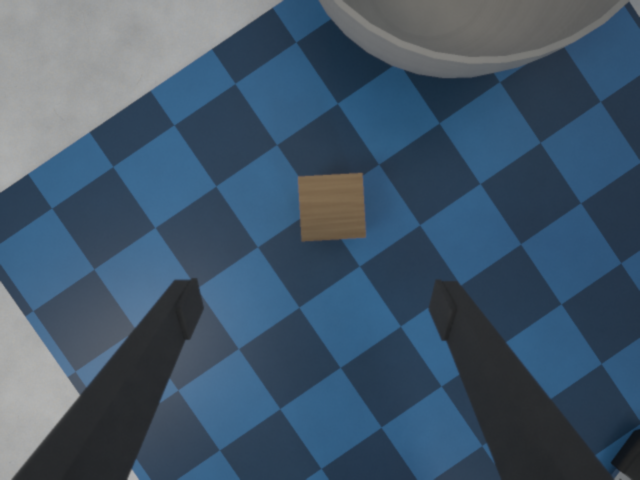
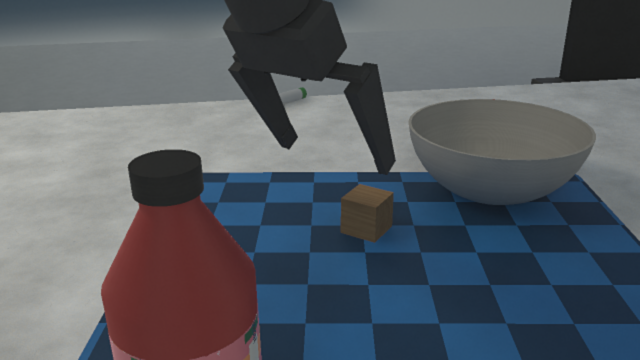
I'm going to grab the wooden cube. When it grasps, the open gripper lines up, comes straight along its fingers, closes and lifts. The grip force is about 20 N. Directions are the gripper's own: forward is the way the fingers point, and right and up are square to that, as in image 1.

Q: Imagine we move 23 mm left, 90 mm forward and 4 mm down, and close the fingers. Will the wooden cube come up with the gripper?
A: No.

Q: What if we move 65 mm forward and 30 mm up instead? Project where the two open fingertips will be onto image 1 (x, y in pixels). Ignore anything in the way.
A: (229, 170) and (404, 171)

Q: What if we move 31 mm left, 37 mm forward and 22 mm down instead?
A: (173, 279) and (345, 280)

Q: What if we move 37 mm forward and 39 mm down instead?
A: (234, 304) and (398, 305)

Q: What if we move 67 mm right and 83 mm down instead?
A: (353, 414) and (525, 414)

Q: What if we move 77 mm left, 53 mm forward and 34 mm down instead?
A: (110, 279) and (265, 280)

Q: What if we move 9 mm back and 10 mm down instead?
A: (198, 328) and (433, 329)
